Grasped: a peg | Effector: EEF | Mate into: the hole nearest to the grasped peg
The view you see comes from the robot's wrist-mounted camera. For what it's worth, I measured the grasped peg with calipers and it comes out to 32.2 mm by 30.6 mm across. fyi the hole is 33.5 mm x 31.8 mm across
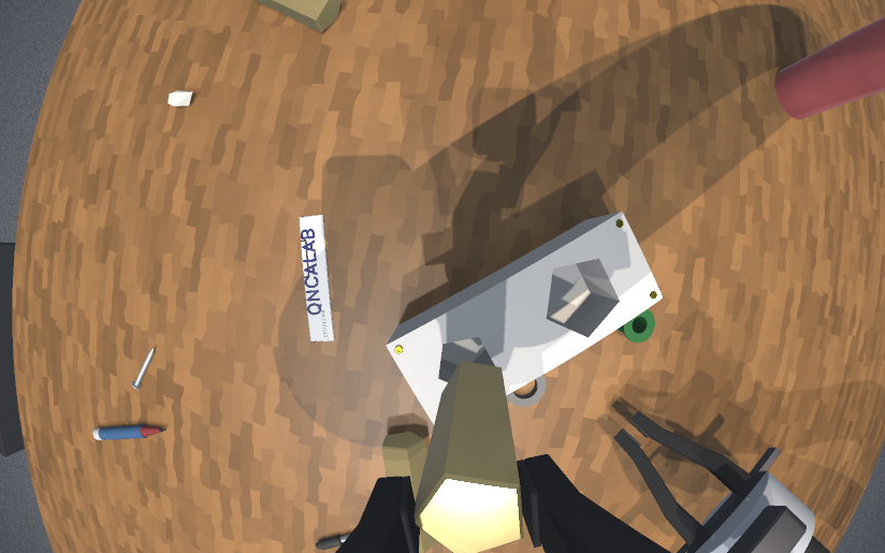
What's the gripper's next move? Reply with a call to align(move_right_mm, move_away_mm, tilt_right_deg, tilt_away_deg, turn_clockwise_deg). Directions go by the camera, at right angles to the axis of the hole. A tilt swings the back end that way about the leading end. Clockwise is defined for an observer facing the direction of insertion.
align(-2.3, -4.6, 6, -2, -21)

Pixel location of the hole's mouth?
[465, 364]

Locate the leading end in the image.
[475, 388]

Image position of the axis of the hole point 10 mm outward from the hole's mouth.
[466, 369]

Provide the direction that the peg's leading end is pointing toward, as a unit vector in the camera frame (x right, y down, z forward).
[0.09, -0.04, 1.00]

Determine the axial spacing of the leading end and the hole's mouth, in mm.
32

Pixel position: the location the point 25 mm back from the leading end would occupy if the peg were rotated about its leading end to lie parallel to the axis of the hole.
[480, 407]

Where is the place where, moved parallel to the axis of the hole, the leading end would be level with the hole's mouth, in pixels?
[471, 370]

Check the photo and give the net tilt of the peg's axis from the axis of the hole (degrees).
6

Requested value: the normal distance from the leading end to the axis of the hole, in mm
5
